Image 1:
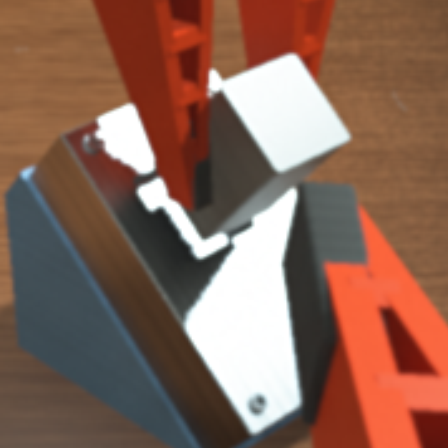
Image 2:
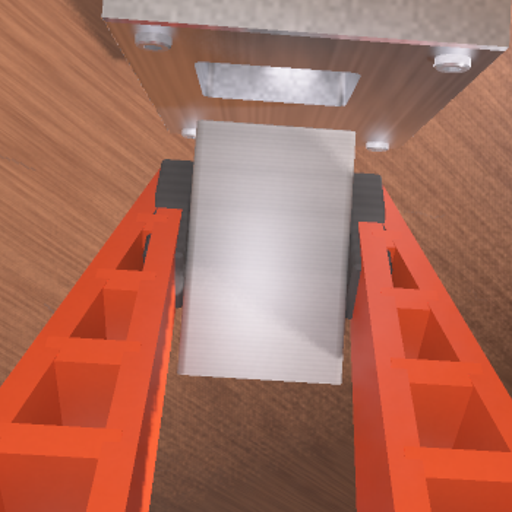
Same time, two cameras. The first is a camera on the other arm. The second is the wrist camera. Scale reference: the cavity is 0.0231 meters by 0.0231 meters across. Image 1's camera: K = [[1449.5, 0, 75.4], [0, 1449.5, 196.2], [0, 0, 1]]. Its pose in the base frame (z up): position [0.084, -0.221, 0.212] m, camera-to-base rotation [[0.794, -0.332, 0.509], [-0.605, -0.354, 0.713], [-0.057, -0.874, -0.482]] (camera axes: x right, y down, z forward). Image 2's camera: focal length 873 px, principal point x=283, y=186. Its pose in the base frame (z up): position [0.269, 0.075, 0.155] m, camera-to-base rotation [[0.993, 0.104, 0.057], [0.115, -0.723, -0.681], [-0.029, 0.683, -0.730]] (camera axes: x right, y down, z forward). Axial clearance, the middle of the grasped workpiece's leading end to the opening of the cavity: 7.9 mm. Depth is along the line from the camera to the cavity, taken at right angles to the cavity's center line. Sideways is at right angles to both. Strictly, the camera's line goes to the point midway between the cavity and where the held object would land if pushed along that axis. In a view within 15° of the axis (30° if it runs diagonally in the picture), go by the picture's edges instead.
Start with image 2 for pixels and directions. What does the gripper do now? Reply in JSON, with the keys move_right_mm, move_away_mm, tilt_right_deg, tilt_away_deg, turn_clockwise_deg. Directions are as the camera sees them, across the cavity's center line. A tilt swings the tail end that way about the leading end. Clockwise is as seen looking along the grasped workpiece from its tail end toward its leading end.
{"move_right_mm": -0.2, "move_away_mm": 0.1, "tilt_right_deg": 0, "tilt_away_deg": 0, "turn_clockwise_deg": -1}
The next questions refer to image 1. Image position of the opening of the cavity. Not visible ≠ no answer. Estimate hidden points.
x=195, y=202
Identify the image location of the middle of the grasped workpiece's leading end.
x=211, y=186
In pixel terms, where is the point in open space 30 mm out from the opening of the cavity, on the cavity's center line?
x=258, y=140
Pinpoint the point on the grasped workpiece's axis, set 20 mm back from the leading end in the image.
x=253, y=144
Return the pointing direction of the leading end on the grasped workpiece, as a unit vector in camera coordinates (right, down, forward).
[-0.38, 0.44, 0.81]
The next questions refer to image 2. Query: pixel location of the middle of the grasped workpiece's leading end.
x=274, y=138
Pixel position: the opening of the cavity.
x=276, y=86
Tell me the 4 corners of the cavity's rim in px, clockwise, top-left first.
x=193, y=61, x=362, y=73, x=345, y=106, x=203, y=96
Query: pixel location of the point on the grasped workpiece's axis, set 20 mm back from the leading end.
x=264, y=273
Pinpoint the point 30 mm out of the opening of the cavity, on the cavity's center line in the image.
x=262, y=287
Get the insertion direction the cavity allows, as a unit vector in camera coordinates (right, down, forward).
[0.07, -0.99, 0.11]
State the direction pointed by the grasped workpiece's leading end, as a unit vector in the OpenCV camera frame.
[0.07, -0.99, 0.11]
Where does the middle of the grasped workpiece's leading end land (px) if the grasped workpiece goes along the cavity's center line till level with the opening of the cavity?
x=277, y=85
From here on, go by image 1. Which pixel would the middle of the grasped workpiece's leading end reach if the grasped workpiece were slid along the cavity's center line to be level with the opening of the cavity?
x=195, y=201
